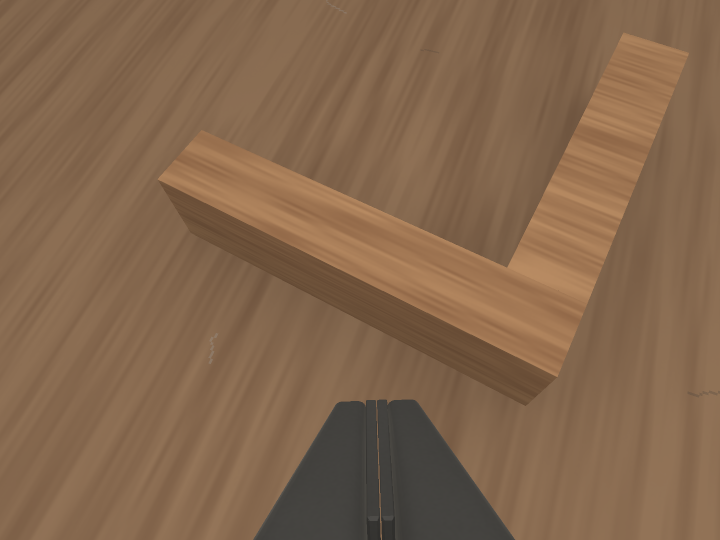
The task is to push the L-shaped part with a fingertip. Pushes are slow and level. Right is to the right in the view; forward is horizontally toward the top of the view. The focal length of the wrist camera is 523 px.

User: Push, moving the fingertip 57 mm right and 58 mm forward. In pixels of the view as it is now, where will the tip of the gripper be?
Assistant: (585, 197)

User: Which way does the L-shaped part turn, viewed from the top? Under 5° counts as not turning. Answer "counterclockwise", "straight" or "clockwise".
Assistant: counterclockwise
